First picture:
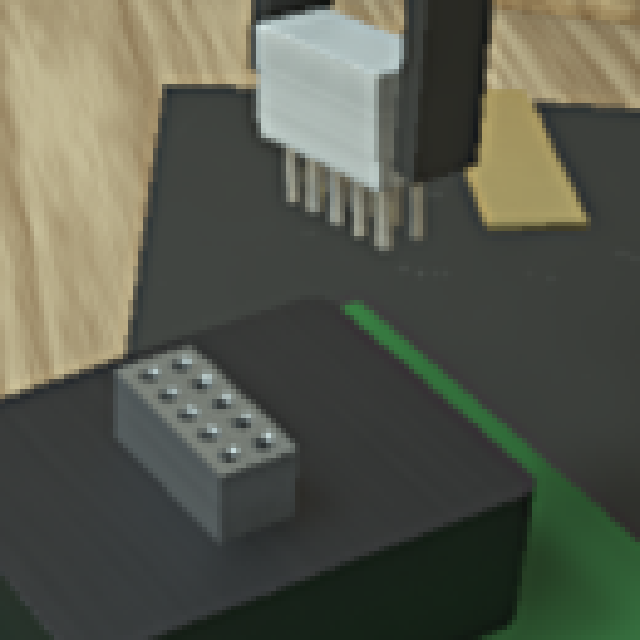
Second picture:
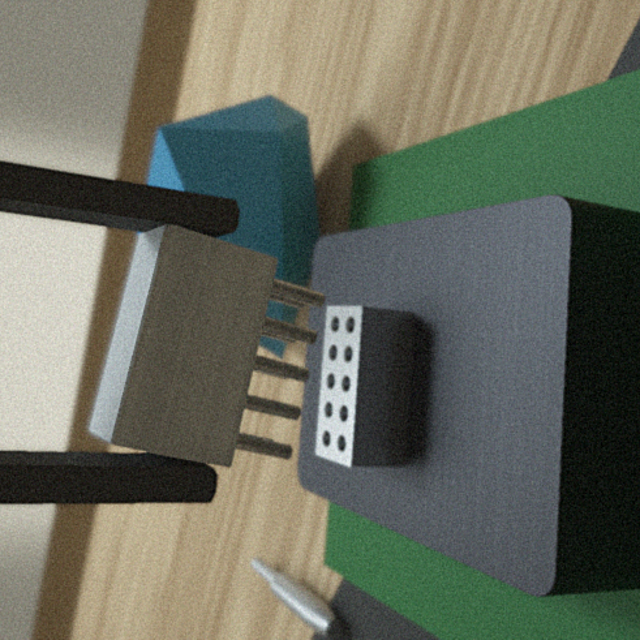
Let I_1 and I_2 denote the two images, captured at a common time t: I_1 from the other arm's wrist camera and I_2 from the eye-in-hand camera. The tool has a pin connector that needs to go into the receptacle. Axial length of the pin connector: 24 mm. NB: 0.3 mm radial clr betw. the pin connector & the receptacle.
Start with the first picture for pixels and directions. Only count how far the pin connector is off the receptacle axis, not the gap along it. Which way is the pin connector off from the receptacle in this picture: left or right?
right

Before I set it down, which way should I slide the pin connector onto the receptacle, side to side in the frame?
Left

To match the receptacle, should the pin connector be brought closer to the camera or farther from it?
Closer

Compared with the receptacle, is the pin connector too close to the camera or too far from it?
Too far

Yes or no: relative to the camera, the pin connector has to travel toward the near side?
Yes

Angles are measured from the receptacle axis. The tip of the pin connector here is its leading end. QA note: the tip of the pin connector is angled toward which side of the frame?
Right

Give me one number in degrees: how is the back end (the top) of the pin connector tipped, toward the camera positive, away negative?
-8°

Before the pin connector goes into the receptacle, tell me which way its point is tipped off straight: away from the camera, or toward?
Toward
